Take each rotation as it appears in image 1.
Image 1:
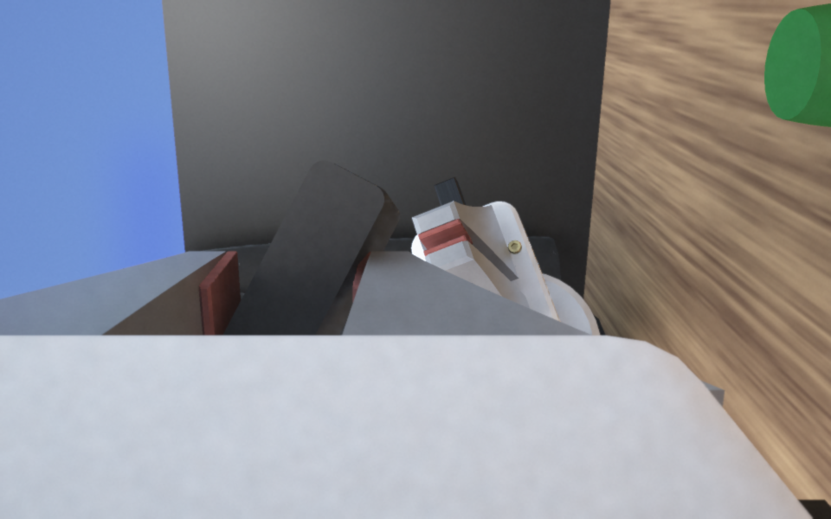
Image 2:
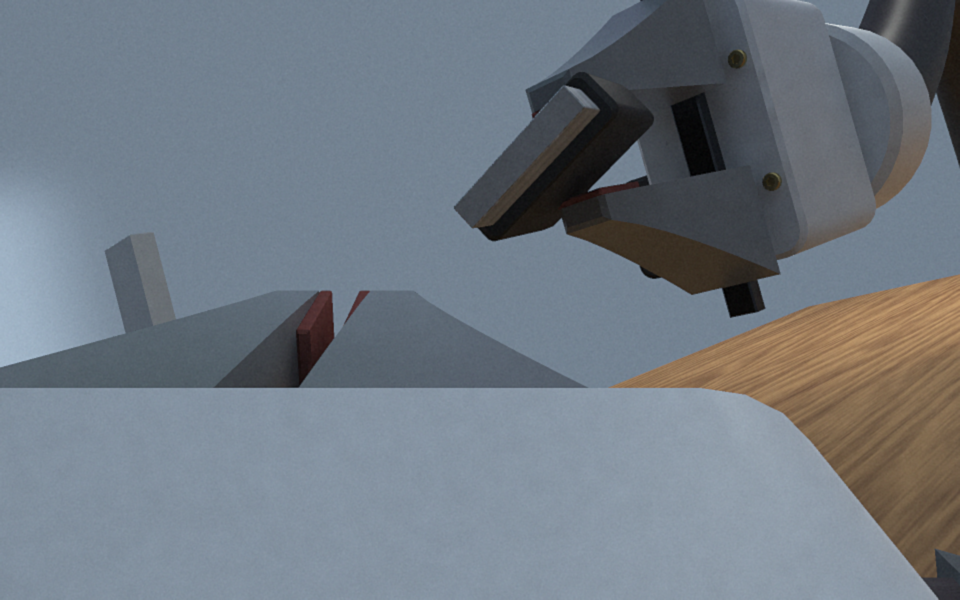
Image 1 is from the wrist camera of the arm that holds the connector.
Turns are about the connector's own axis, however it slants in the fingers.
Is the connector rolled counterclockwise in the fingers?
No
